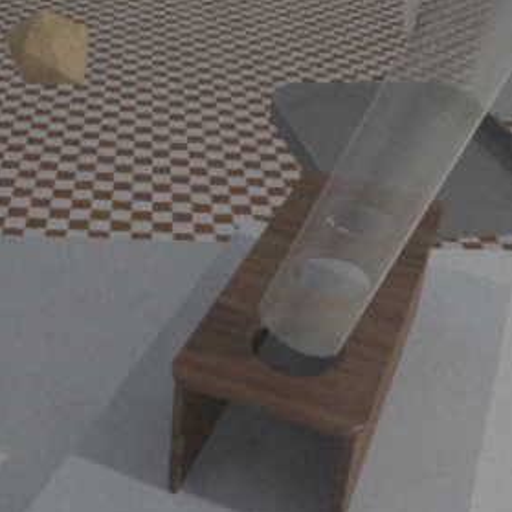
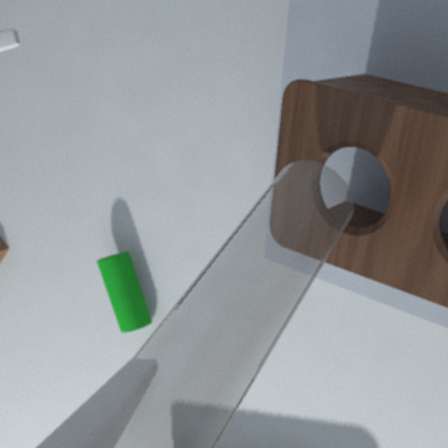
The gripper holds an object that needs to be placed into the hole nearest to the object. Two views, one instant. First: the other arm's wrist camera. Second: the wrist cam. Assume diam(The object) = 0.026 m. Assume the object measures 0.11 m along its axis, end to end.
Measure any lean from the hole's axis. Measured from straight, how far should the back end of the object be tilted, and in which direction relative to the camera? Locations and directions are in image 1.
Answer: 8°, toward the camera

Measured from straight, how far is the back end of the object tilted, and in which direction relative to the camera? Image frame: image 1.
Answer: 8°, away from the camera

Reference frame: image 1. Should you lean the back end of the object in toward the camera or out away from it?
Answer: toward

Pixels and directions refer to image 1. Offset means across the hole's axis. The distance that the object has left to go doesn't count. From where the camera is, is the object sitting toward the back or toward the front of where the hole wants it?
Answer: front

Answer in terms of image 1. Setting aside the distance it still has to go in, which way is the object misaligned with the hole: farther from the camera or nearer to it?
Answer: Nearer

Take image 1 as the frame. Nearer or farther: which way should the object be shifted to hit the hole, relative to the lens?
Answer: Farther

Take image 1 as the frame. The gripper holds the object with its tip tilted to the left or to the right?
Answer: The tip is tilted to the left.

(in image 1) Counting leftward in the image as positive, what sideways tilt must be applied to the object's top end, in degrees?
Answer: 19°

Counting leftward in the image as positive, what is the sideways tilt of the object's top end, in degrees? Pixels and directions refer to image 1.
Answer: -19°
